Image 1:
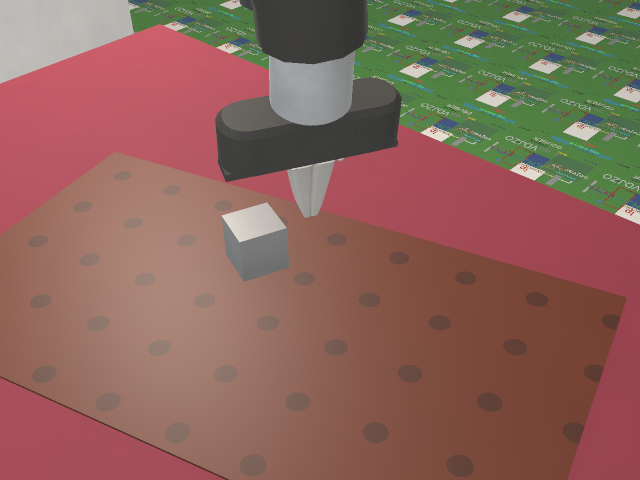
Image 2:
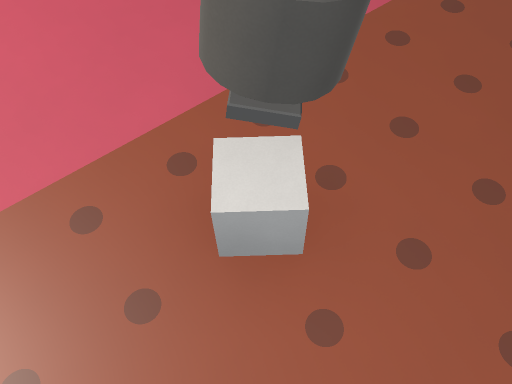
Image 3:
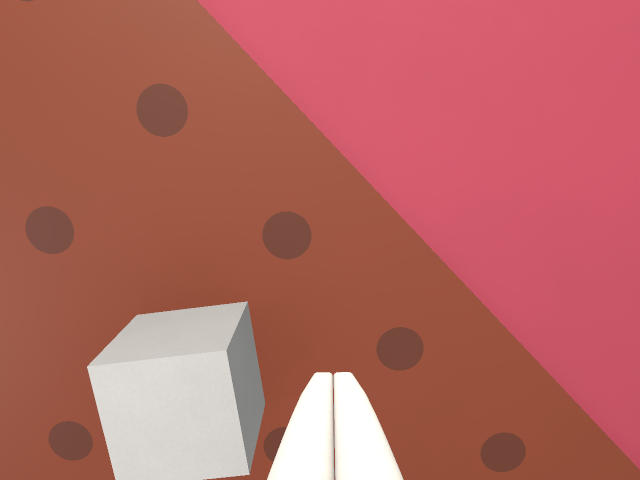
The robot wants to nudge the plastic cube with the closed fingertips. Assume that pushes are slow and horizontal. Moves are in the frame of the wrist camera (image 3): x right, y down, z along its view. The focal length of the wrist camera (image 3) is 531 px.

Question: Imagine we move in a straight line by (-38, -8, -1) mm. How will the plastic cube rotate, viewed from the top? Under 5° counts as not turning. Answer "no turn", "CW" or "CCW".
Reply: CCW
